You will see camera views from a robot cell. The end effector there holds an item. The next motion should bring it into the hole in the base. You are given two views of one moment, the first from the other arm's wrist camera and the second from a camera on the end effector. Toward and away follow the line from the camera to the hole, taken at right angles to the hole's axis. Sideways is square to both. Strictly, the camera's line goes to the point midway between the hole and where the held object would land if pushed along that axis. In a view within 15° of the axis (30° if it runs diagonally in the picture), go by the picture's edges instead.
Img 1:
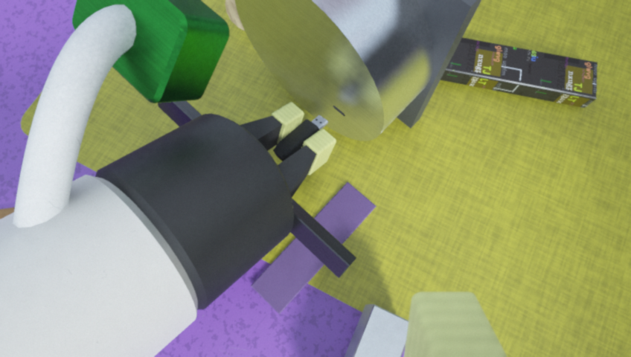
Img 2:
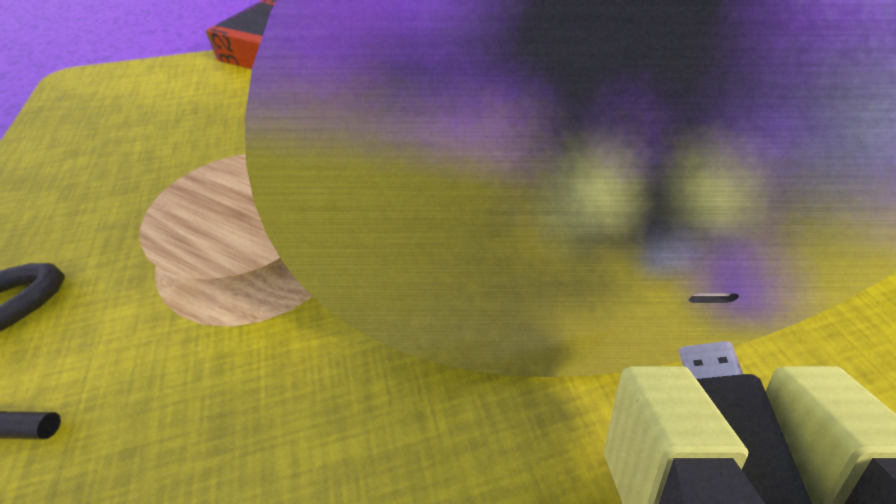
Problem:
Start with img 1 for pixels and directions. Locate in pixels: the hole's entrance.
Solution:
(339, 110)
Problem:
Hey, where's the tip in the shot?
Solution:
(323, 118)
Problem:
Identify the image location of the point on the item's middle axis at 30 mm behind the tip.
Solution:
(282, 154)
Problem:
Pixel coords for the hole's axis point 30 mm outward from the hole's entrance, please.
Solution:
(300, 148)
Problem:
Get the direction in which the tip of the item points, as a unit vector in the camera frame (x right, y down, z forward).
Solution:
[0.73, -0.65, 0.19]
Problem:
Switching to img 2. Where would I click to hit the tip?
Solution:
(704, 346)
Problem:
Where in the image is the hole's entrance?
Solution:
(713, 298)
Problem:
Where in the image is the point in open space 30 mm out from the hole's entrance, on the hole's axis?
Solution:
(802, 484)
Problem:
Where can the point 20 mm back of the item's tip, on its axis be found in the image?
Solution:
(747, 474)
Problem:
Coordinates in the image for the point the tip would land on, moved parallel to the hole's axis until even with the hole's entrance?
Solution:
(687, 306)
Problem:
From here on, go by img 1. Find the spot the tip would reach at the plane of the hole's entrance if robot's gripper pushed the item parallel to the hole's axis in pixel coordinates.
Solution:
(333, 109)
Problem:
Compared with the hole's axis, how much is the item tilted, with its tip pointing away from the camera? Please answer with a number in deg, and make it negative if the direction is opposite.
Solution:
-1.7
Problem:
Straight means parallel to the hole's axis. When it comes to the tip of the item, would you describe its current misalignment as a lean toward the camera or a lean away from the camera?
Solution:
Toward
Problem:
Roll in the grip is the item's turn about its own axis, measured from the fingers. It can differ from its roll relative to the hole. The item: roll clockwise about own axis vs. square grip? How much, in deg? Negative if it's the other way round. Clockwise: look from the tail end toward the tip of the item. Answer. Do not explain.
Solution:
-25.3
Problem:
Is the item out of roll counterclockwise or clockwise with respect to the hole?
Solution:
Counterclockwise
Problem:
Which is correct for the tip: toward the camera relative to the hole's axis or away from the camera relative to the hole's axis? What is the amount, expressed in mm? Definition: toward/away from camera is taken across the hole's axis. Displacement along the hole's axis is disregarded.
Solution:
Away, 4 mm
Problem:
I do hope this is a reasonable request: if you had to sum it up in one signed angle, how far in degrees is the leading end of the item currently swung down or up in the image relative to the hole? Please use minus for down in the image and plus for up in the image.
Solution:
-3.7°
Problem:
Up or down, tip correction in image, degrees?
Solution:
Up 3.7°
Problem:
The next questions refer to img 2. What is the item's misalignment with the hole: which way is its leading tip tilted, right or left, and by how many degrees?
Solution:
Right, 3.6 degrees
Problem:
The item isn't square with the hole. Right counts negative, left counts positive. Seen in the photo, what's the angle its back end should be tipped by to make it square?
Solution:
-3.6°
